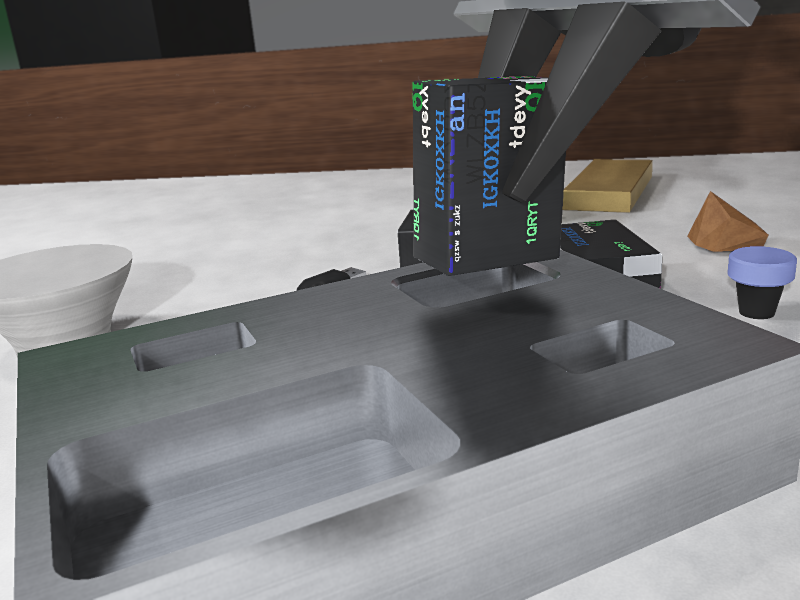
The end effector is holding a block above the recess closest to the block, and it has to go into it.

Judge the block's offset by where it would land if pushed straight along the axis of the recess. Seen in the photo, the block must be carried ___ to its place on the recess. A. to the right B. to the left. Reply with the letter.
B

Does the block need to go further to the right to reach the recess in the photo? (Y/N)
N

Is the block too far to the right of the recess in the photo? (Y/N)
Y

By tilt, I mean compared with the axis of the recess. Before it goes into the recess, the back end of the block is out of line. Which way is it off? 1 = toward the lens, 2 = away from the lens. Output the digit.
2

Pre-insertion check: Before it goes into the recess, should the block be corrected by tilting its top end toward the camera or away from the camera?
Its top end should be tilted 2° toward the camera.

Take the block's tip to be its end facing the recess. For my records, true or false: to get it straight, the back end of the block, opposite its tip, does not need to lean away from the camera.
True

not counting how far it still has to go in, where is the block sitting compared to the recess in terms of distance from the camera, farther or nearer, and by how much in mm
nearer, 8.2 mm

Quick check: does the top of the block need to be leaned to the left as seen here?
Yes.

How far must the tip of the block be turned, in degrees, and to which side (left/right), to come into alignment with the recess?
3 degrees, right

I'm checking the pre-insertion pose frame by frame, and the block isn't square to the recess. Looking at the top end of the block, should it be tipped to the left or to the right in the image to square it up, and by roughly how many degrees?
To the left, about 3°
